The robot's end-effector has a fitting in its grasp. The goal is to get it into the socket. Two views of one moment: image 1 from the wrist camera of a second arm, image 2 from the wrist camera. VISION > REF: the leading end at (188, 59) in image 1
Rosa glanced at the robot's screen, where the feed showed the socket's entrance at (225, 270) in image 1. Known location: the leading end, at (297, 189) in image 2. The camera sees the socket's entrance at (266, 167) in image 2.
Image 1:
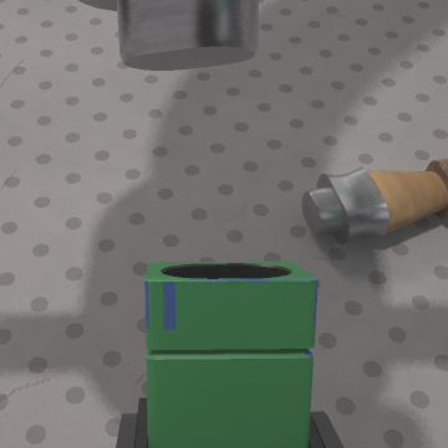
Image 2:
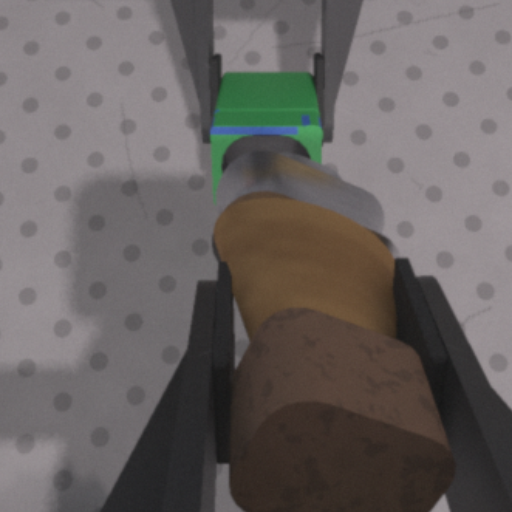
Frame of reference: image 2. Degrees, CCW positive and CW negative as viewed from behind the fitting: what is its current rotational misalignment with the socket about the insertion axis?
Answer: -25°

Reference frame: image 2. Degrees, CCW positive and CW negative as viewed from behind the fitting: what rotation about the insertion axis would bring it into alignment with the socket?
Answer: 25°

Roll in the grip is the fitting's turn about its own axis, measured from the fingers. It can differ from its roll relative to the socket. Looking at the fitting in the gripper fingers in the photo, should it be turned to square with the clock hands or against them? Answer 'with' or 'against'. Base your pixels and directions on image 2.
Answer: against

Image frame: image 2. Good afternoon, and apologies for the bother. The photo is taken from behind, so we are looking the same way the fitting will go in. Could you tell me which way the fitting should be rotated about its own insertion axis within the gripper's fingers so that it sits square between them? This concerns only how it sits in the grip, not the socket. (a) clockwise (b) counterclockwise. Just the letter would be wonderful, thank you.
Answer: b

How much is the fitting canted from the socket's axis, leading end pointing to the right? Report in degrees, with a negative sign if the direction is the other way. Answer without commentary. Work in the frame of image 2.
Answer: -2

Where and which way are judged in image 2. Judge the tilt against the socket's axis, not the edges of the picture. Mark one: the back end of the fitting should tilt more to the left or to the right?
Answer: left

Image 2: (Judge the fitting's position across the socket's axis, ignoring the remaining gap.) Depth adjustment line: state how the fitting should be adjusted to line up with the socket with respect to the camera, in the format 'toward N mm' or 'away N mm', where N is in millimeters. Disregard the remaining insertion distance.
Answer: away 6.6 mm

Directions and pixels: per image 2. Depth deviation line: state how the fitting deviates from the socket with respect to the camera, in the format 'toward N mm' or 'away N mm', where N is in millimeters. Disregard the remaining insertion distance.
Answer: toward 6.6 mm

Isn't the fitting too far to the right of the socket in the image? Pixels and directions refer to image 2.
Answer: Yes

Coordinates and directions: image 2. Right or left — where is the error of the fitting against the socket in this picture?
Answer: Right
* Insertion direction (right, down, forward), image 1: [0.00, 0.97, 0.26]
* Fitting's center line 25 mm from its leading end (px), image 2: (311, 279)
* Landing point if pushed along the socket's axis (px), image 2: (293, 132)
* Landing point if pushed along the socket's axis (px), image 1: (188, 279)
